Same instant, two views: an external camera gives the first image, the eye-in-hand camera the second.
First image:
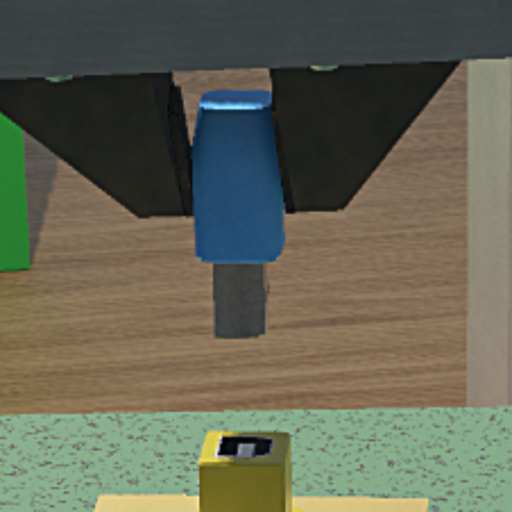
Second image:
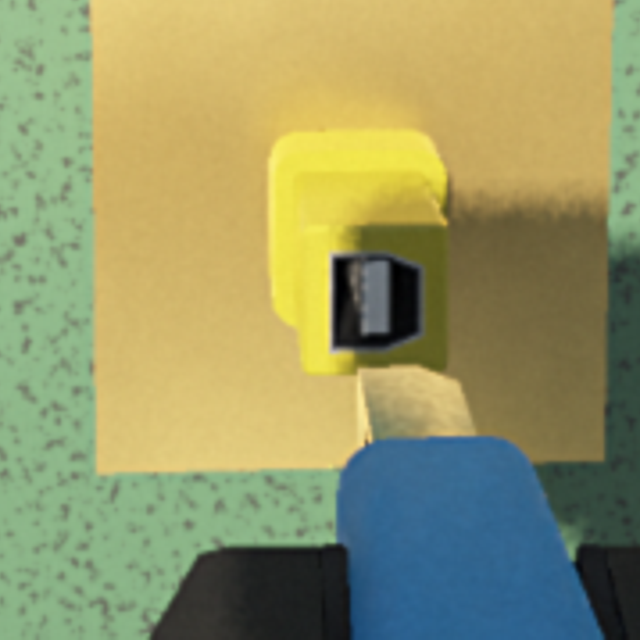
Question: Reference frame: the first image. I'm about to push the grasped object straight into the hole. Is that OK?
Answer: Yes. It's lined up and straight, so push it straight in.
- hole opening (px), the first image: (245, 446)
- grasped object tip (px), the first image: (242, 330)
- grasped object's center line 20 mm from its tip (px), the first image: (238, 197)
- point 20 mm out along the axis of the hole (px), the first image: (241, 318)
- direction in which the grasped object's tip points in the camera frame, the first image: [0.02, 0.92, 0.39]
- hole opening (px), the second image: (375, 301)
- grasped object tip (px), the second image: (407, 418)
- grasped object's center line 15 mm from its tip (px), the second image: (443, 557)
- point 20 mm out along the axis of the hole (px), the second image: (410, 434)
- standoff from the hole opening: 18.1 mm
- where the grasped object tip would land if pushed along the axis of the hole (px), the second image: (376, 301)
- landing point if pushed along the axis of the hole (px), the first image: (245, 446)
